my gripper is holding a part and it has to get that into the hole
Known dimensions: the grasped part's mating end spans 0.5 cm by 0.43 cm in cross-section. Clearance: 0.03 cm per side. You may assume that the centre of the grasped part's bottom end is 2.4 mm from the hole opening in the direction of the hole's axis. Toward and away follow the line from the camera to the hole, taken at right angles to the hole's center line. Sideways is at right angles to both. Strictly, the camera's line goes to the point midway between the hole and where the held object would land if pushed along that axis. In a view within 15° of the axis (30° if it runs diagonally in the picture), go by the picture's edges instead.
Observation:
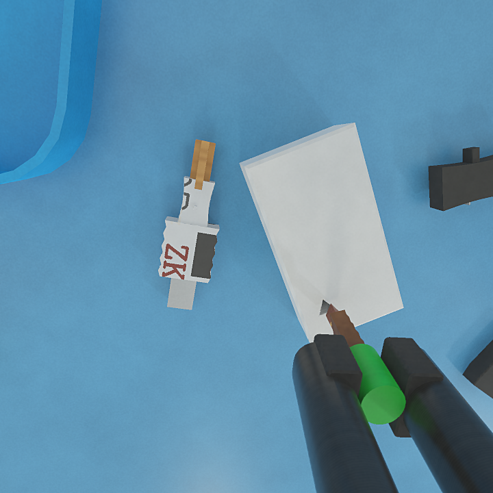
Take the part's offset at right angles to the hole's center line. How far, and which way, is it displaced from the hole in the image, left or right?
1.3 mm right
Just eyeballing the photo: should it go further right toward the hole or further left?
It should go further left.
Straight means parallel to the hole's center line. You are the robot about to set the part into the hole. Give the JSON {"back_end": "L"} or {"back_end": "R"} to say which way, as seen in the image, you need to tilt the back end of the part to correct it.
{"back_end": "R"}
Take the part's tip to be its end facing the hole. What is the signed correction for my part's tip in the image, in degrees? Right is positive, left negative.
-5°
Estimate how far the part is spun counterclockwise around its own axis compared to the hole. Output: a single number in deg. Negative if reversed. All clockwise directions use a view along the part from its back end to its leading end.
-6
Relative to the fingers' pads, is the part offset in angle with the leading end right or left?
left
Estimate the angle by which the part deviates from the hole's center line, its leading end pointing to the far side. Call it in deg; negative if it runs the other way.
-2
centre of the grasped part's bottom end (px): (331, 310)
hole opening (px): (326, 308)
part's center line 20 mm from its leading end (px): (351, 346)
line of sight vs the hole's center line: 32°
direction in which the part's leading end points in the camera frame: [-0.07, -0.36, 0.93]
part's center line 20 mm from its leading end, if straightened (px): (354, 341)
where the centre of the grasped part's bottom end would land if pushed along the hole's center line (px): (329, 306)
